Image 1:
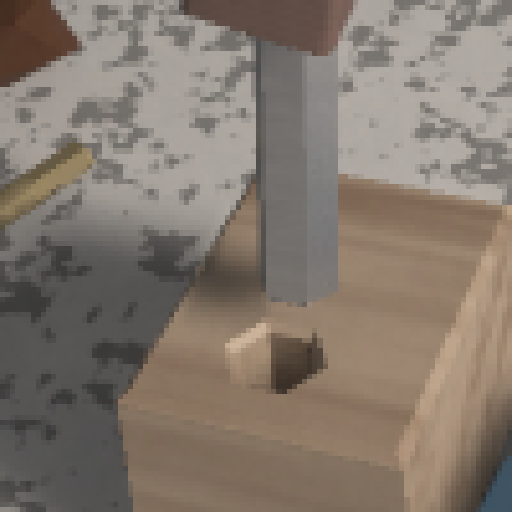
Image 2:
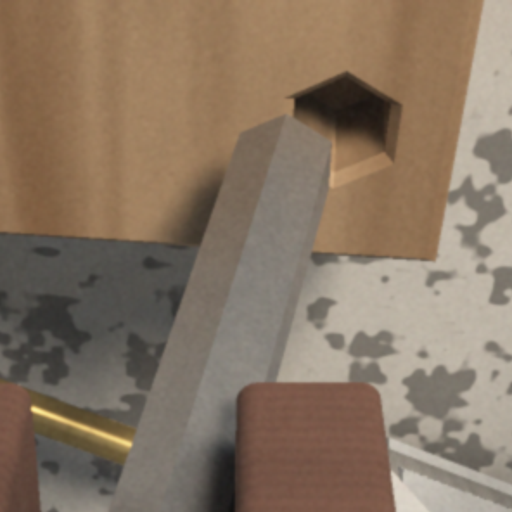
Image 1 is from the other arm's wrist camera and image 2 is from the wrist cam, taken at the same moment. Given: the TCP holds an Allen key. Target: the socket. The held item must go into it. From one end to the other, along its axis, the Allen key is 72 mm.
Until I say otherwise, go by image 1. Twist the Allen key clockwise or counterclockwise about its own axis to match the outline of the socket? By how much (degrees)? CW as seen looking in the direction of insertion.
3 degrees clockwise
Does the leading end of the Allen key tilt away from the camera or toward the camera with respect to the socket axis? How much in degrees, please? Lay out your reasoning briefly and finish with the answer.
If it were straight, the Allen key would be seen about 48° from end-on
It's seen about 55° from end-on
Its back end leans 55 - 48 = 7° away from the camera, so its leading end points toward the camera
Final answer: 7 degrees toward
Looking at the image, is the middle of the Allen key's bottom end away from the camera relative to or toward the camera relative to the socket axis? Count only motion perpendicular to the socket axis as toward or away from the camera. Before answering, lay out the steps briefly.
Image 1: leading end at (298, 286), socket at (274, 356)
Image 2: leading end at (286, 157), socket at (339, 131)
Let g be the gap along the axis, d the offset away from image 1's camera, and s the offset to the right in image 1
s ≈ 3.0 mm
In image 1 it looks 6.6 mm out along the axis: 0.72 g + 0.69 d - 0.01 s = 6.6
In image 2 it looks -4.2 mm across the axis (right is positive): -0.94 d - 0.34 s = -4.2
Solving: g = 6.0 mm, d = 3.4 mm
Final answer: Away
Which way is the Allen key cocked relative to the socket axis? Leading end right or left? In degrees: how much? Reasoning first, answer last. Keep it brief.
Leading end at (298, 286)
20 mm back along its center line: (296, 113)
If it were straight, that would be at (285, 128)
The difference has a component of 12.5 px right
At about 10.55 px/mm, that's 12.5 / 10.55 = 1.2 mm
Its back end leans asin(1.2 / 20) = 3° that way, so its leading end points left
Final answer: 3 degrees left
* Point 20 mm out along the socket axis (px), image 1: (260, 203)
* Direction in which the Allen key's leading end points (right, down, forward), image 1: [0.02, 0.87, 0.49]
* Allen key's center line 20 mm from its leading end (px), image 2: (236, 316)
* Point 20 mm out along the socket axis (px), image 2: (334, 287)
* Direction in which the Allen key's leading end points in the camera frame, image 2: [0.23, -0.75, 0.61]
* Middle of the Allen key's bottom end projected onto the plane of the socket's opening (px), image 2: (288, 113)
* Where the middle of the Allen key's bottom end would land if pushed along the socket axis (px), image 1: (302, 330)
